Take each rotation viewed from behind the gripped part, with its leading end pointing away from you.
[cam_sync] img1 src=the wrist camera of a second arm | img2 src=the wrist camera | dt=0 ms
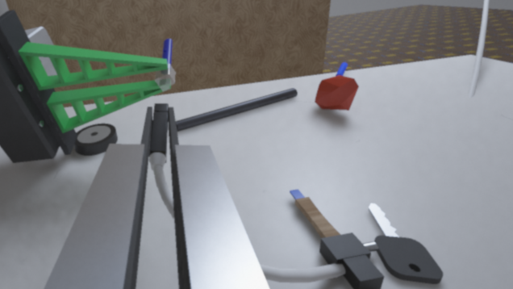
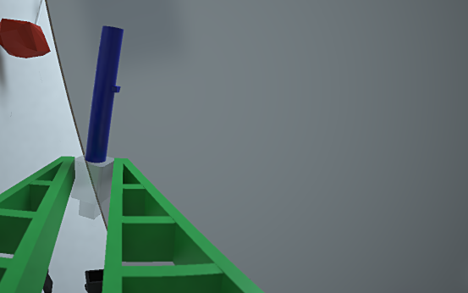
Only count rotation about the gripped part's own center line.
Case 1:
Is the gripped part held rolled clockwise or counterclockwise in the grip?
clockwise
